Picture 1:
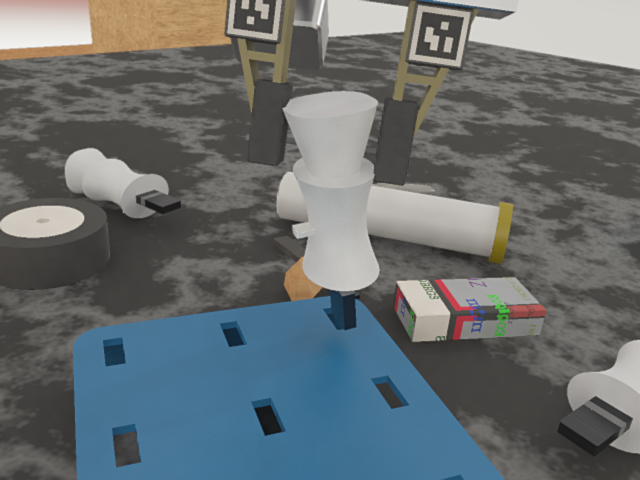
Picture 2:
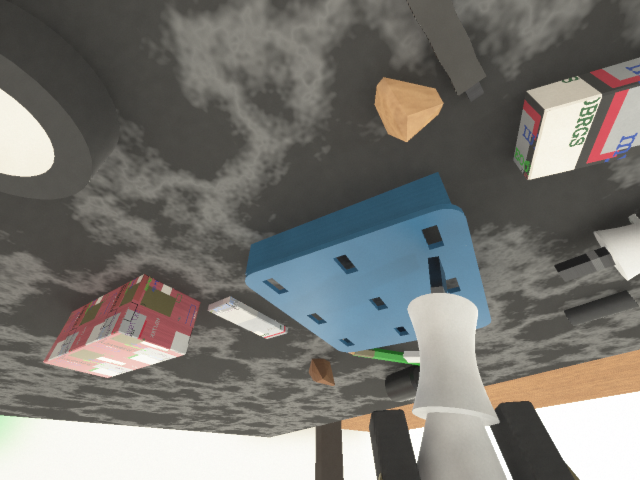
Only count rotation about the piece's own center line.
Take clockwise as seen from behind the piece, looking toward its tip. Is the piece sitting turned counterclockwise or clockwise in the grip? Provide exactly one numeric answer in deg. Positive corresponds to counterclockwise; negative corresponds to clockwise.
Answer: 26
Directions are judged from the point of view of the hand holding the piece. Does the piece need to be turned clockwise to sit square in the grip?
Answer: yes
